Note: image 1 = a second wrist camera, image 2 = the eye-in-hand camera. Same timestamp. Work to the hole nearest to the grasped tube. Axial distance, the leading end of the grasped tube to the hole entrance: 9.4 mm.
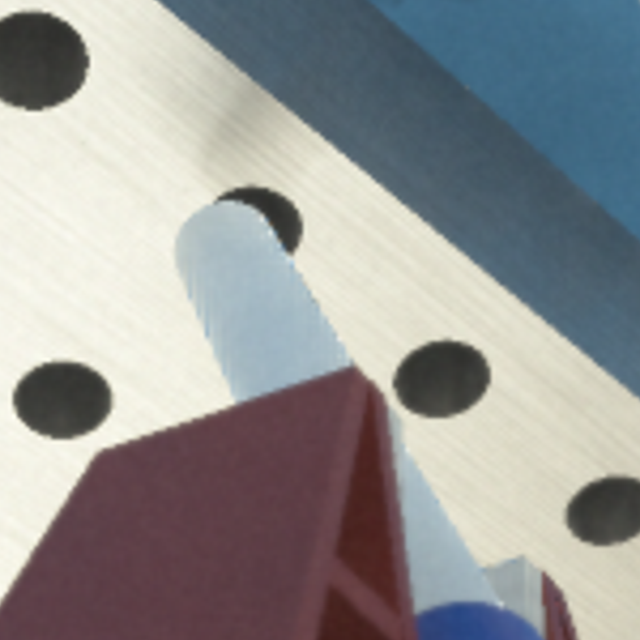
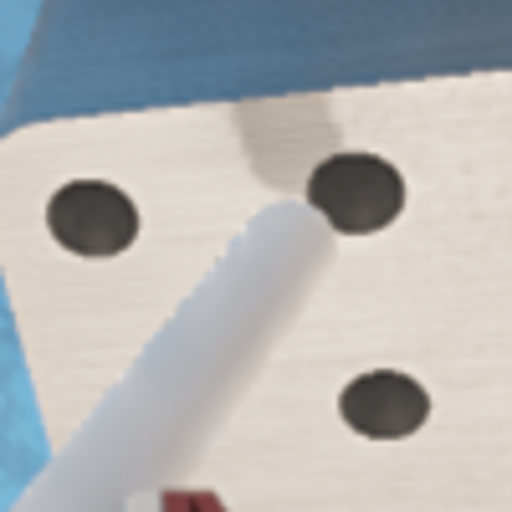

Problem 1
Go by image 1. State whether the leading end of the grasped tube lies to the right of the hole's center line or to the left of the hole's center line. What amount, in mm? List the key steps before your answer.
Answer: Tip at (223, 248), hole at (250, 231)
Gap along the axis ≈ 9.4 mm
Pushed straight in, it lands at (217, 191)
Its miss has a component of 28.4 px to the left
Scale that way ≈ 10.73 px/mm
Offset = 28.4 / 10.73 = 2.6 mm
Answer: 2.6 mm left
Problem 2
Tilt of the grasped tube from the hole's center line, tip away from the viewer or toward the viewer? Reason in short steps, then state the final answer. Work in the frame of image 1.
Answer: Tip at (223, 248)
50 mm back along its center line: (334, 459)
If it were straight, that would be at (265, 638)
The difference has a component of 146.8 px toward the viewer
At about 10.55 px/mm, that's 146.8 / 10.55 = 13.9 mm
Its back end leans asin(13.9 / 50) = 16° that way, so its tip points away from the viewer
Answer: away
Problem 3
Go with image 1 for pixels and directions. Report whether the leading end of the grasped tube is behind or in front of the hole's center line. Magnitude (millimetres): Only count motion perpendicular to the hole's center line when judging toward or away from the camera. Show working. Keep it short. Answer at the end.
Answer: Image 1: tip at (223, 248), hole at (250, 231)
Image 2: tip at (292, 244), hole at (355, 194)
Let g be the gap along the axis, d the offset away from image 1's camera, and s the offset to the right in image 1
s ≈ -2.6 mm
In image 1 it looks 1.3 mm out along the axis: 0.56 g + 0.83 d + 0.01 s = 1.3
In image 2 it looks -5.5 mm across the axis (right is positive): 0.87 d + 0.49 s = -5.5
Solving: g = 9.6 mm, d = -4.9 mm
Answer: 4.9 mm in front
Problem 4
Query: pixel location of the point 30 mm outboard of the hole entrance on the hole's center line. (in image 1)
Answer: (275, 430)
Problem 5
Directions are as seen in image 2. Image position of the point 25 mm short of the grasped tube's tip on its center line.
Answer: (221, 339)
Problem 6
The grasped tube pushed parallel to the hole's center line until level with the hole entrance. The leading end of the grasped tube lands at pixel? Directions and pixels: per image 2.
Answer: (299, 189)
